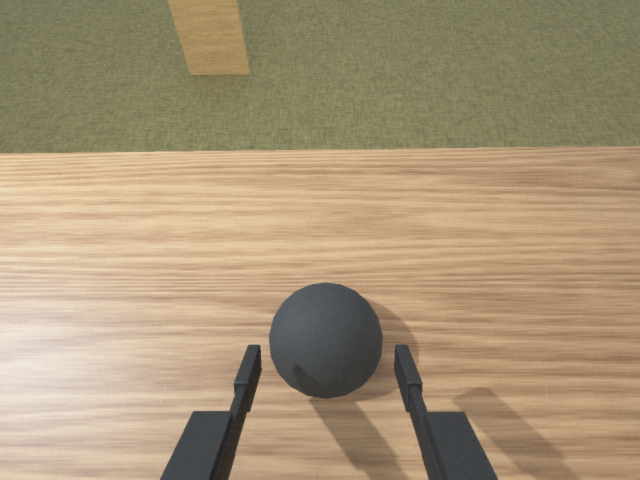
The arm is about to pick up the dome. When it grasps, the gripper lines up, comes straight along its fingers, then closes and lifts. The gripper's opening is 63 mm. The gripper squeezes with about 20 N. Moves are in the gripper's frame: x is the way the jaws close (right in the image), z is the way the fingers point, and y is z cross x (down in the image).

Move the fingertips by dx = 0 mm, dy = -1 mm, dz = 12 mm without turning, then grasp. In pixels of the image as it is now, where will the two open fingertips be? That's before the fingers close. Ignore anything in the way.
(265, 343) and (390, 343)

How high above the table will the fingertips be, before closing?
22 mm

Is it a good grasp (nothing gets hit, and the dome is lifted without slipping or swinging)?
No

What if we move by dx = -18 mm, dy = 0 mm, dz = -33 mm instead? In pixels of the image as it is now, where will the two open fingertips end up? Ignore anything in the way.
(203, 403) and (363, 403)

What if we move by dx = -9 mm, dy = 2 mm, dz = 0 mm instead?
(242, 361) and (375, 361)
